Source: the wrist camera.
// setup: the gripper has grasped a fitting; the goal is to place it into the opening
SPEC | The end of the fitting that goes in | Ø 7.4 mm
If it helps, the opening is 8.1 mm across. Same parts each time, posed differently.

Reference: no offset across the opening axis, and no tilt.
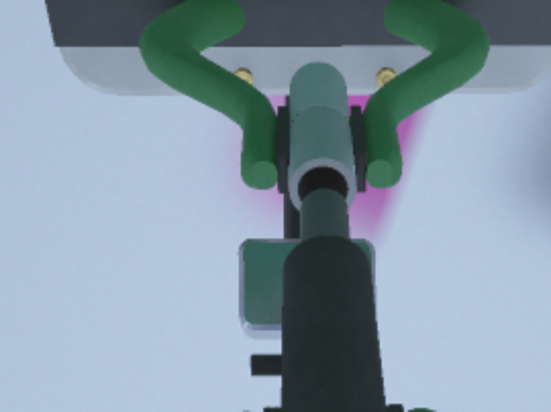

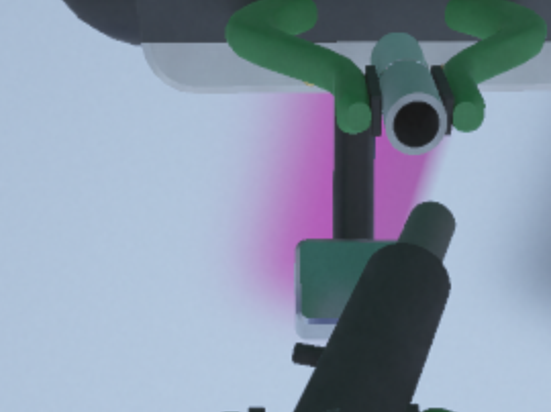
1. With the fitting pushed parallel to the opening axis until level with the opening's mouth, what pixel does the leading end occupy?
(414, 156)

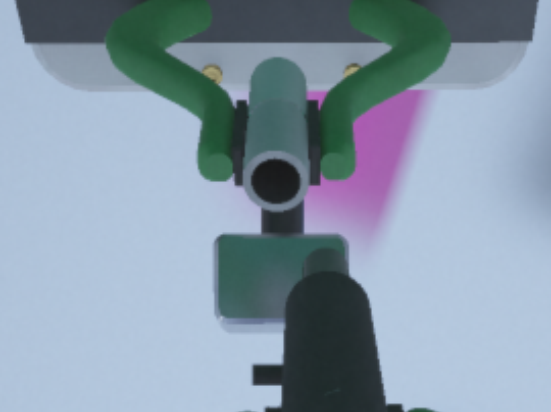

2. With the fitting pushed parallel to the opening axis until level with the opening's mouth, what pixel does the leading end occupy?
(323, 233)

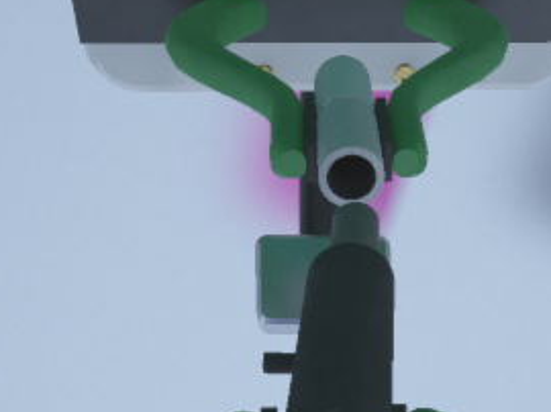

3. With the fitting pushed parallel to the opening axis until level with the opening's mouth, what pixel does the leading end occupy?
(352, 189)

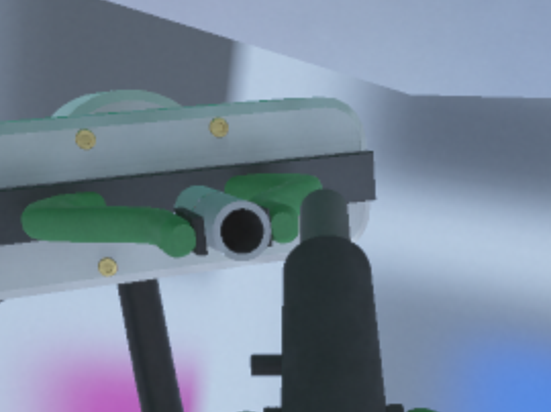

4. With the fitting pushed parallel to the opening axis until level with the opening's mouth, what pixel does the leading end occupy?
(274, 194)

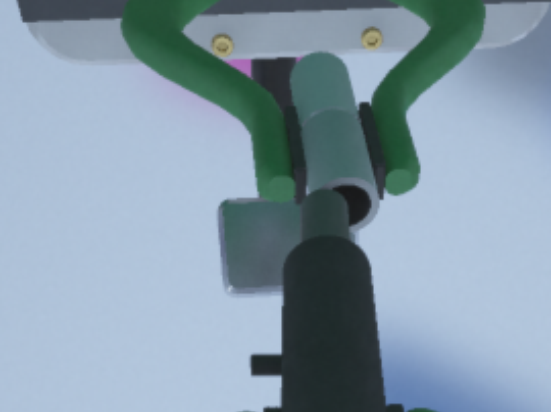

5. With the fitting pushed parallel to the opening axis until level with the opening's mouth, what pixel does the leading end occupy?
(322, 202)

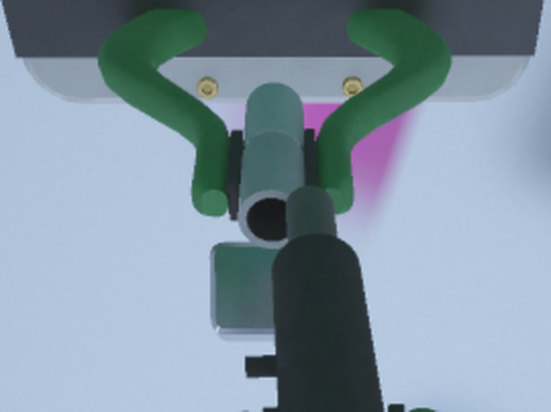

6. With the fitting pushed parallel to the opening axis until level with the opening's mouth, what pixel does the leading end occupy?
(309, 196)

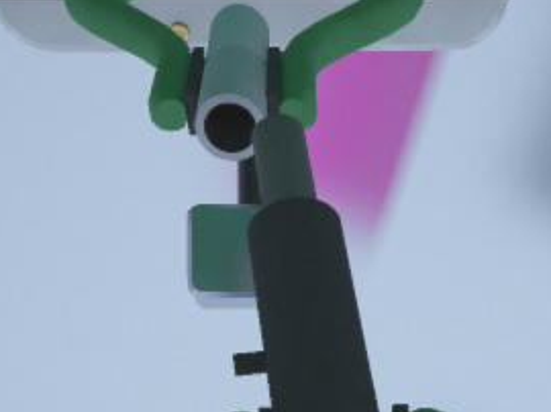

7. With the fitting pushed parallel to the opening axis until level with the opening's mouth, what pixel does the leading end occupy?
(278, 95)
